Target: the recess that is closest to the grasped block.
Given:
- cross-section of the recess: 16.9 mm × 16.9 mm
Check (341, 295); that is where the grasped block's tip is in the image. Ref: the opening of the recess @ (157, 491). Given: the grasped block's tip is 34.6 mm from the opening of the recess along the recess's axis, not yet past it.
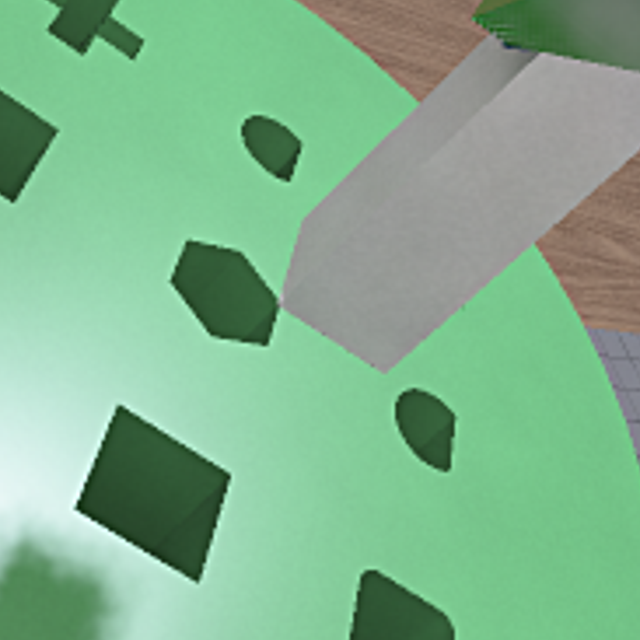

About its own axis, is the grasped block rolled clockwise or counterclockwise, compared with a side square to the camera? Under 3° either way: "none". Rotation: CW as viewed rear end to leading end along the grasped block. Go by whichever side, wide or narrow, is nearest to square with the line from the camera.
counterclockwise
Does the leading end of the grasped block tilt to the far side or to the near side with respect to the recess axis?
far side
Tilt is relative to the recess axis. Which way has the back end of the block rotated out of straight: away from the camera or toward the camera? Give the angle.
Toward the camera, 3°
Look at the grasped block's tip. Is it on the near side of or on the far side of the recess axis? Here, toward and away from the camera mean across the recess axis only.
far side
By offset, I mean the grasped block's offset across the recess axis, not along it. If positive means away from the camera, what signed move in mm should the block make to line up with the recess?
-3 mm
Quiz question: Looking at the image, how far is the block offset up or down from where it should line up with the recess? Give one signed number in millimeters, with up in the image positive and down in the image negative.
+1 mm
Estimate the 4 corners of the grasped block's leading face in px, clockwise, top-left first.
(301, 220), (400, 286), (384, 375), (276, 306)
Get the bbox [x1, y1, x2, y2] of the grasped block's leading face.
[276, 220, 400, 375]
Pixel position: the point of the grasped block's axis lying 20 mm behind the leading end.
(455, 189)
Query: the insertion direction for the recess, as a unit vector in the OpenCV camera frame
[-0.66, 0.66, 0.35]
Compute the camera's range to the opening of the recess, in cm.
18.6 cm
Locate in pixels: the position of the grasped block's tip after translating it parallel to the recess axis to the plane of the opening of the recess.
(163, 468)
